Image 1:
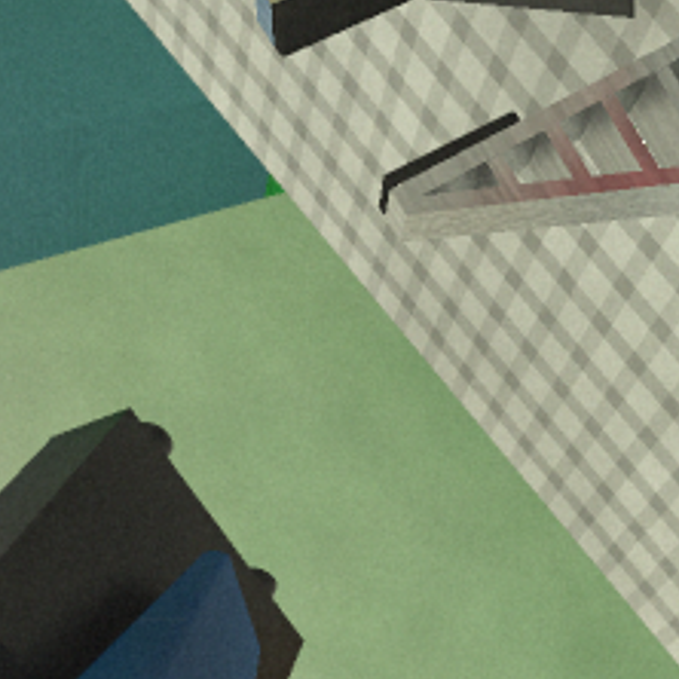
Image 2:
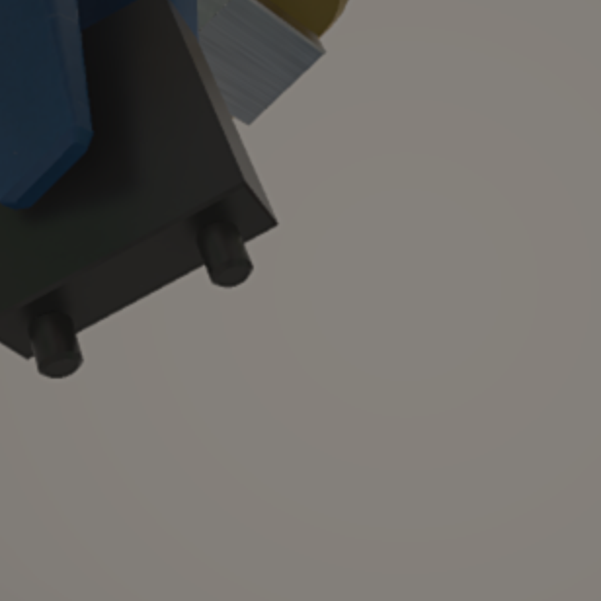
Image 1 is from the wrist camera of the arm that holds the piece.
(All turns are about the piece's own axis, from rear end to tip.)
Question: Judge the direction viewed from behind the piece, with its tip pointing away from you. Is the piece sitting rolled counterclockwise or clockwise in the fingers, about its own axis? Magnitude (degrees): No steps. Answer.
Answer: counterclockwise, 20 degrees
